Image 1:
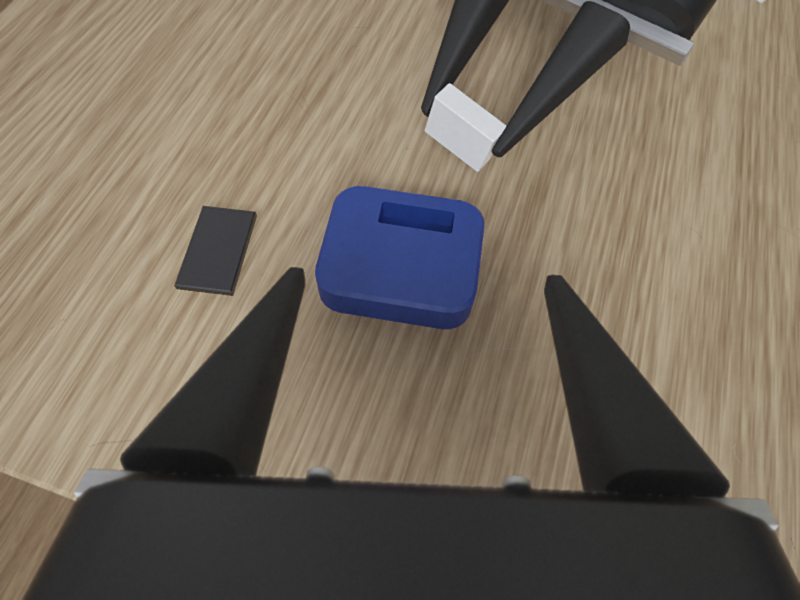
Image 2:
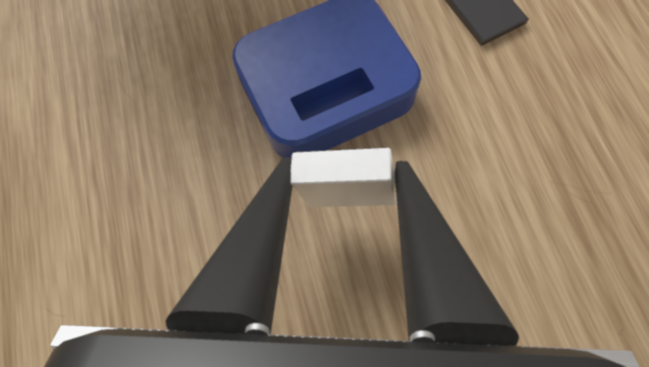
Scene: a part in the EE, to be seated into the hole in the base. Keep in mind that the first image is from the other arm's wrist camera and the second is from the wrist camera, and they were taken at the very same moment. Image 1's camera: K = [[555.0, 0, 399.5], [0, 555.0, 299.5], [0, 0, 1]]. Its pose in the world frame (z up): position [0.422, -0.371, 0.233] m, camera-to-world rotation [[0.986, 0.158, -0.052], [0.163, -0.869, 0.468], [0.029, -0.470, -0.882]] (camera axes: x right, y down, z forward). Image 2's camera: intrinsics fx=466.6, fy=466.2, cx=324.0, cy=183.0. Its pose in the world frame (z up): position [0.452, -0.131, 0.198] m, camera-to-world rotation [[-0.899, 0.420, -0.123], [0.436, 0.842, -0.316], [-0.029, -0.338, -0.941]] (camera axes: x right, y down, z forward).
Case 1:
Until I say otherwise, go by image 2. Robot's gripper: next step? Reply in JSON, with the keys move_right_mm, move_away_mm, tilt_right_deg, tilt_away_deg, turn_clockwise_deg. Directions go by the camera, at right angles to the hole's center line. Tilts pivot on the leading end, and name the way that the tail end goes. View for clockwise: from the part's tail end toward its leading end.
{"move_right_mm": -7.9, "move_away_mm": 43.9, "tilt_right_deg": 11, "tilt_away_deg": -2, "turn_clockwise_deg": -28}
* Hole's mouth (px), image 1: (416, 217)
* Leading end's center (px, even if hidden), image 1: (457, 144)
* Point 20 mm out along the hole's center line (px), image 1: (419, 188)
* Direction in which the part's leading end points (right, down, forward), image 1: [-0.16, 0.34, 0.93]
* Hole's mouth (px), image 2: (332, 93)
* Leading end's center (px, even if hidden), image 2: (351, 191)
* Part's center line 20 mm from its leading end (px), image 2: (341, 170)
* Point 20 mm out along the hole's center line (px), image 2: (331, 65)
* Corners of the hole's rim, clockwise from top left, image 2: (289, 98), (361, 66), (375, 88), (301, 121)
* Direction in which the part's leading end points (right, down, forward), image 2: [0.21, 0.37, 0.91]
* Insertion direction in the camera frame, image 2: [0.03, 0.34, 0.94]
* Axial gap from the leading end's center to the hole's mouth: 4.3 mm
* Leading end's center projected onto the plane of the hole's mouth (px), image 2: (351, 195)
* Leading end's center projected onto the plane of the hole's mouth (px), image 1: (456, 150)
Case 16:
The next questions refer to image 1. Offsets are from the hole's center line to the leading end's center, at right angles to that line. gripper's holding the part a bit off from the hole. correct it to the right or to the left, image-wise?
to the left
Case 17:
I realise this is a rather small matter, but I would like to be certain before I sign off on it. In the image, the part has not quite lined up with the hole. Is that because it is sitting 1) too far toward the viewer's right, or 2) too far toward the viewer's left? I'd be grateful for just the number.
1
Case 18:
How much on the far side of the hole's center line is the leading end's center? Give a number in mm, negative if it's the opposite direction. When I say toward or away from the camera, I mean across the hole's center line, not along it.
42.3
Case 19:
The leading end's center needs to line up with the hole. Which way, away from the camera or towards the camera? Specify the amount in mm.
Towards, 42.3 mm
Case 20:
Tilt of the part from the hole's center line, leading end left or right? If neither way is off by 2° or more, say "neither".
Left
